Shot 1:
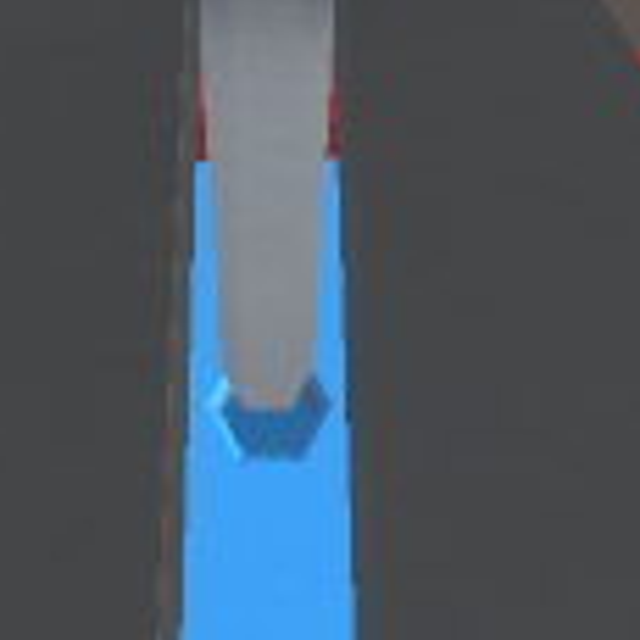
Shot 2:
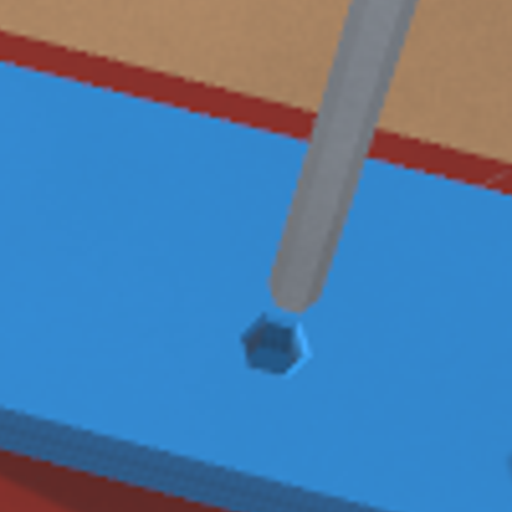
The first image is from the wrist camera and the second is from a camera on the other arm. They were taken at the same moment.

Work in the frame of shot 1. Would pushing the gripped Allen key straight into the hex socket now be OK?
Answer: Yes. It's lined up and straight, so push it straight in.
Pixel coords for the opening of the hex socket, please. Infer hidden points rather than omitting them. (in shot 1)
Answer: (269, 405)
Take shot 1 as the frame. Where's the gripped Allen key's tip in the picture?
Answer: (267, 367)
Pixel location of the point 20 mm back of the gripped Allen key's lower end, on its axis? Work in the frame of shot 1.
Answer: (267, 249)
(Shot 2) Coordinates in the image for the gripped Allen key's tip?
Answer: (293, 291)
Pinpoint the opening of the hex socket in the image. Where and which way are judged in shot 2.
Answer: (275, 346)
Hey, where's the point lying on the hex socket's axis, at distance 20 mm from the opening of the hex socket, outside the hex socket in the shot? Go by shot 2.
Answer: (315, 217)
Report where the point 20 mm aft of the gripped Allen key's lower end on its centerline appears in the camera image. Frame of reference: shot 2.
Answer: (336, 153)
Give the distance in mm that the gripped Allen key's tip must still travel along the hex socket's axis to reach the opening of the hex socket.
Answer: 8.6 mm
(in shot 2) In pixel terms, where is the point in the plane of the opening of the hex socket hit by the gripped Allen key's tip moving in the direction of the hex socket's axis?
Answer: (277, 344)
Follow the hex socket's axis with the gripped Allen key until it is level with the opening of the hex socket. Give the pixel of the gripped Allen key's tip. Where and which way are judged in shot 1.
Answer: (267, 409)
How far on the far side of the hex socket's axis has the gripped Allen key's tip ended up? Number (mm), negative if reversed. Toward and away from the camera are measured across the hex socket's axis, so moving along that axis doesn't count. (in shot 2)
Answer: +0.2
